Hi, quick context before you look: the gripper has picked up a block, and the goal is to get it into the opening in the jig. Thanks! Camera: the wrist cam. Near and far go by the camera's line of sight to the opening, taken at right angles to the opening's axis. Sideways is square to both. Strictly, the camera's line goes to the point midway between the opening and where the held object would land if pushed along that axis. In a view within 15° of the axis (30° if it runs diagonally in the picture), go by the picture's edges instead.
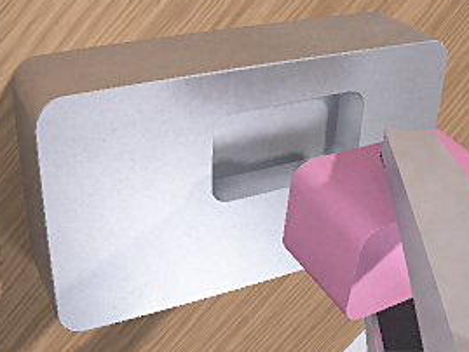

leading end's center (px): (366, 188)
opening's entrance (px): (290, 145)
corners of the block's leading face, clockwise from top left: (292, 163), (446, 124), (425, 207), (280, 254)
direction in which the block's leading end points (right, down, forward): [-0.47, -0.49, 0.74]
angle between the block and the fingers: 30 degrees
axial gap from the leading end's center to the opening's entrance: 29.5 mm
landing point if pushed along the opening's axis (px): (305, 137)
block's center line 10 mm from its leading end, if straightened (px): (390, 208)

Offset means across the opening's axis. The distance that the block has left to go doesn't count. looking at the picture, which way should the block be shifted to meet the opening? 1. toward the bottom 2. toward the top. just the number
1

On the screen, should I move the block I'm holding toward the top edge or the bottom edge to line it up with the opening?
bottom

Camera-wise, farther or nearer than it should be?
Farther

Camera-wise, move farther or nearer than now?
Nearer

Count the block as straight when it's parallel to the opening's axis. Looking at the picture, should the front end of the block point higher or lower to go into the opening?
lower

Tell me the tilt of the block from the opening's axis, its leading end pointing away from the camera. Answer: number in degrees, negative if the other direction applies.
-4
